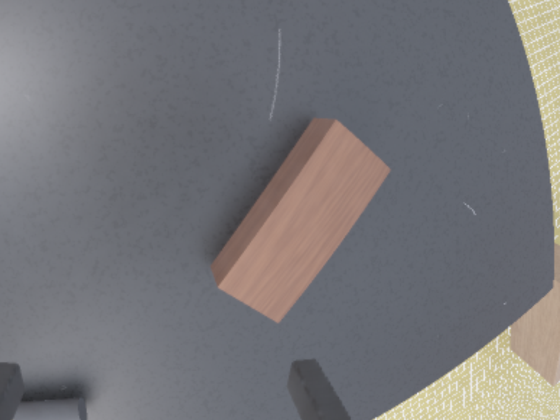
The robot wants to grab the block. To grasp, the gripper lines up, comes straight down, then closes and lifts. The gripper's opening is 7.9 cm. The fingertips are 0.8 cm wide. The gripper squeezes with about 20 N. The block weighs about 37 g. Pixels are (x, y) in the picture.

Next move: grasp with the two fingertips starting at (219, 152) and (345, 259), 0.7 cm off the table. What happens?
It's held firmly, and lifts cleanly.
